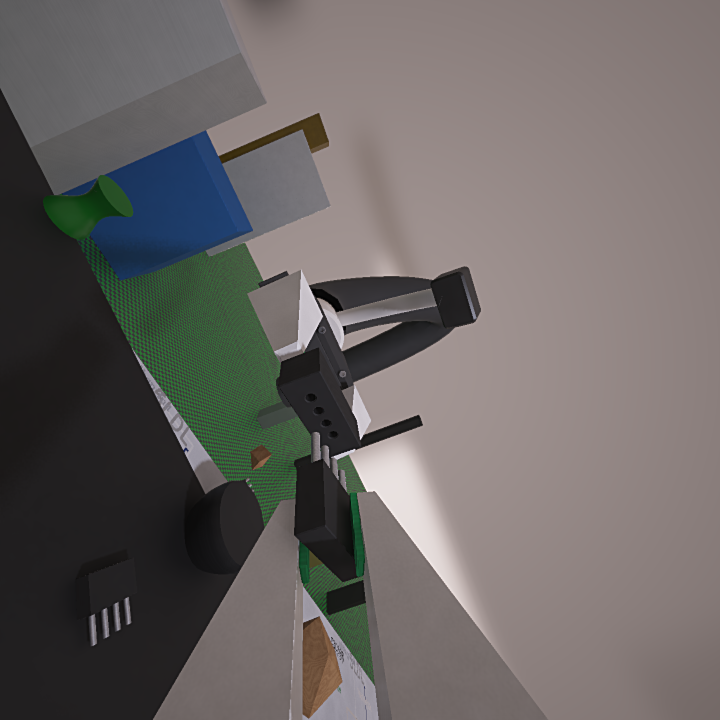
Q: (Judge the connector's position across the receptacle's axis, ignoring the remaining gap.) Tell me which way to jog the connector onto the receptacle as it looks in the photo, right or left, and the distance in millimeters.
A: Left, 2 millimeters

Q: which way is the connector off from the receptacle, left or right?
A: right

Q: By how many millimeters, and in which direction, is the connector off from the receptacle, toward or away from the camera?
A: 1 mm away from the camera

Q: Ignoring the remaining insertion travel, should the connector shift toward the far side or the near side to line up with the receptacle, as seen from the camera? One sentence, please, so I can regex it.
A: It should shift toward the near side.

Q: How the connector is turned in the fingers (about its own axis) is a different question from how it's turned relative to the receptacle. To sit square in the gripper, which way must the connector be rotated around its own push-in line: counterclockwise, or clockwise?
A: It must be rotated clockwise, by 22 degrees.
